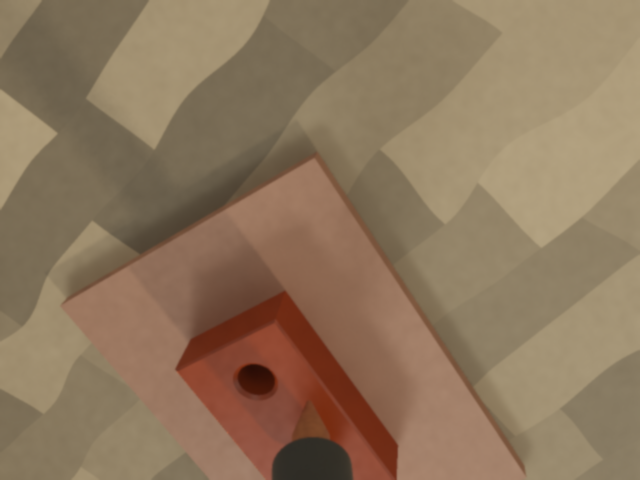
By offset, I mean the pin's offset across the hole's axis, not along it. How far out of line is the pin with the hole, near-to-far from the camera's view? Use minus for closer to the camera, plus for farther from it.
-24.3 mm

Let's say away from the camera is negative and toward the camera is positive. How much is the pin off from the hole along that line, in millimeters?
+24.3 mm

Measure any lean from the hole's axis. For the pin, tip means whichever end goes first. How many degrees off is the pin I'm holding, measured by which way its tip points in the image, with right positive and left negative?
-9°

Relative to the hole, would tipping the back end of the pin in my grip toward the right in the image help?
No

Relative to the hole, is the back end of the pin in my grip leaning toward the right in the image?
Yes

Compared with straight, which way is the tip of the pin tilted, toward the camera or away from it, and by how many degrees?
Away from the camera, 4°

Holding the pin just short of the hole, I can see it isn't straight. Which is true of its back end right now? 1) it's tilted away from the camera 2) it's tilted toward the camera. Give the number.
2

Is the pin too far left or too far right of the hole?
right
